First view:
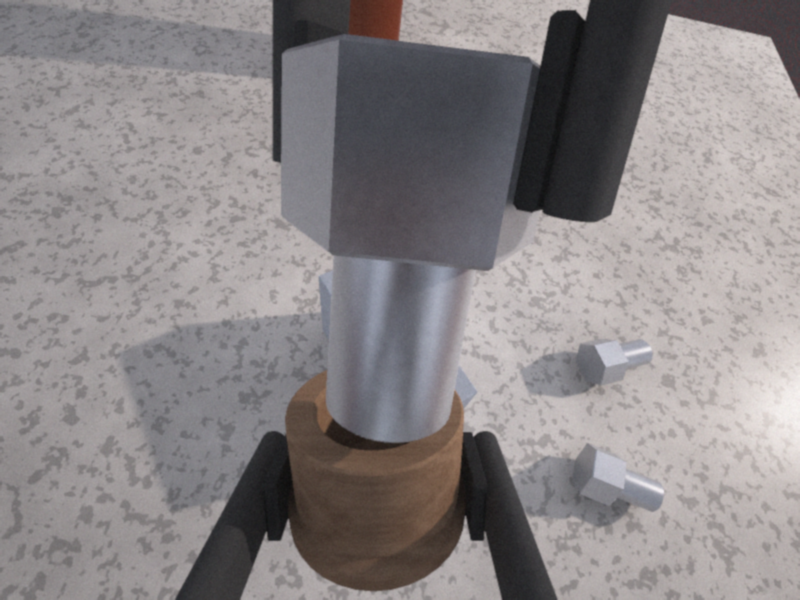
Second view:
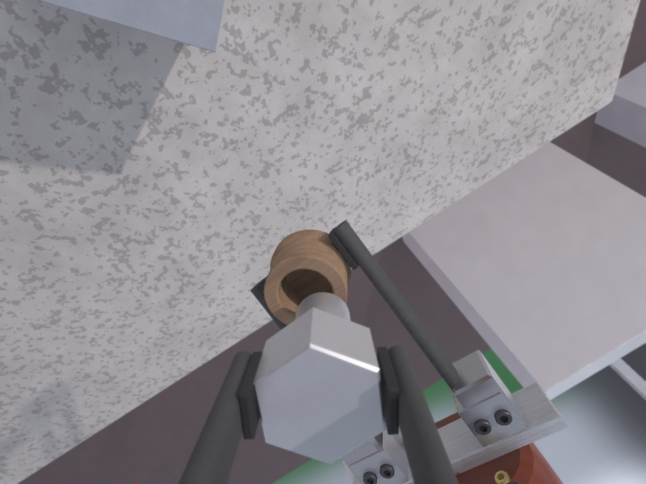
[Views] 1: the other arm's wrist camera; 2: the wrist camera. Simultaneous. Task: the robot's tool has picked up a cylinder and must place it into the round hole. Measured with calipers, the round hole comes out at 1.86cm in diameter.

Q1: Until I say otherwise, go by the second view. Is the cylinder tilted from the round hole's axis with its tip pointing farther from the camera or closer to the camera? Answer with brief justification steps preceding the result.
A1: If it were straight, the cylinder would be seen about 33° from end-on
It's seen about 27° from end-on
Its rear end leans 33 - 27 = 6° closer to the camera, so its tip points farther from the camera
Final answer: farther
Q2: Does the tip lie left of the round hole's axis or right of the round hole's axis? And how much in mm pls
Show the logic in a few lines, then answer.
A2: Tip at [322, 315], round hole at [305, 294]
Gap along the axis ≈ 5.8 mm
Pushed straight in, it lands at [323, 306]
Its miss has a component of 20.3 px right
Scale that way ≈ 2.95 px/mm
Offset = 20.3 / 2.95 = 6.9 mm
Final answer: 6.9 mm right
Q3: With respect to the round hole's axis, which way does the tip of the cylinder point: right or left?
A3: left
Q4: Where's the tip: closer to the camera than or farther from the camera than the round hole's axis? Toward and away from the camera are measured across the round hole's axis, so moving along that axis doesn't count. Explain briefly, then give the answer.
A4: The second view: tip at [322, 315], round hole at [305, 294]
The first view: tip at [388, 405], round hole at [375, 405]
Let g be the gap along the axis, d the offset away from the second view's camera, and s the offset to the right in the second view
s ≈ 6.9 mm
In the second view it looks 5.5 mm out along the axis: 0.51 g + 0.86 d - 0.05 s = 5.5
In the first view it looks -0.1 mm out along the axis: 0.78 g - 0.39 d - 0.48 s = -0.1
Solving: g = 5.8 mm, d = 3.4 mm
Final answer: farther
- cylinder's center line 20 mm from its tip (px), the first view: [403, 269]
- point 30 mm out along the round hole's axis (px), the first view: [369, 221]
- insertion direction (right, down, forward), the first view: [0.00, 0.91, 0.42]
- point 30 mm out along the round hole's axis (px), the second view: [292, 352]
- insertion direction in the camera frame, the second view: [0.06, -0.36, 0.93]
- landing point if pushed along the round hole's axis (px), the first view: [388, 437]
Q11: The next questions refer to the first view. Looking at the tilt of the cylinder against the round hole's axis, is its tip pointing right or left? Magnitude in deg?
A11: 6 degrees left
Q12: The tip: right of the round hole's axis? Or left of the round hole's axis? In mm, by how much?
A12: 1.9 mm right
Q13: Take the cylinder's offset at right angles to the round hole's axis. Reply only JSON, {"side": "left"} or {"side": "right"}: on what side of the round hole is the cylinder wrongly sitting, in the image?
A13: {"side": "right"}
